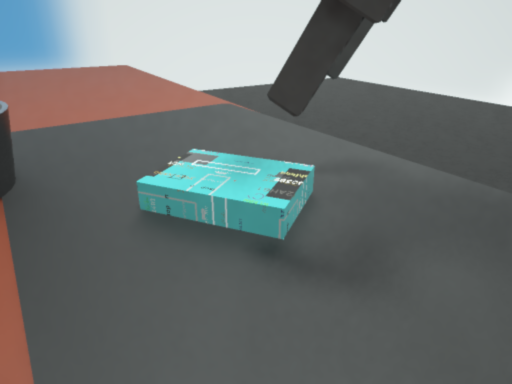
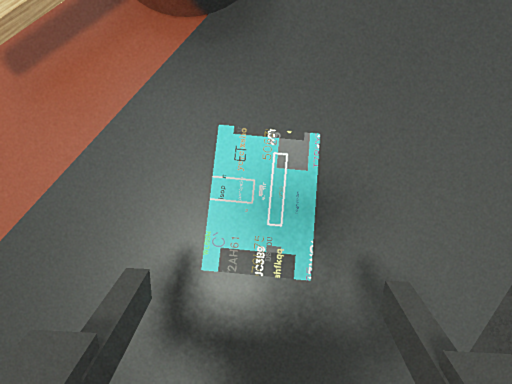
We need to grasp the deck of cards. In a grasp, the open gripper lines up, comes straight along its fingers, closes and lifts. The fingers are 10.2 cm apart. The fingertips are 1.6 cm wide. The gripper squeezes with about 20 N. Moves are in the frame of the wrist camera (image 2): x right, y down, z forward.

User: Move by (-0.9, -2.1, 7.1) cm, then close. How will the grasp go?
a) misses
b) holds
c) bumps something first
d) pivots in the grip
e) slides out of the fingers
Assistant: b

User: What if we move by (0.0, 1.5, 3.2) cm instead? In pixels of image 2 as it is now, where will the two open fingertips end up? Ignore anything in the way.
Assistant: (170, 293) and (358, 302)

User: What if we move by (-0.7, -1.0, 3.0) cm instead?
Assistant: (157, 248) and (346, 257)

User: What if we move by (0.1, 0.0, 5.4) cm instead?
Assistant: (181, 257) and (348, 265)

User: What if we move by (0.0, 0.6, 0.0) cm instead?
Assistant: (152, 295) and (380, 307)

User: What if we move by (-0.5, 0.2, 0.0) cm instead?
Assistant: (140, 285) and (369, 296)

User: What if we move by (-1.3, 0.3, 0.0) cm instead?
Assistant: (122, 289) and (351, 300)

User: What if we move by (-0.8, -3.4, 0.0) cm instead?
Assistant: (133, 204) and (361, 215)

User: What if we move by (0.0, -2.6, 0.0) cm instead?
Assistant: (152, 223) and (380, 234)
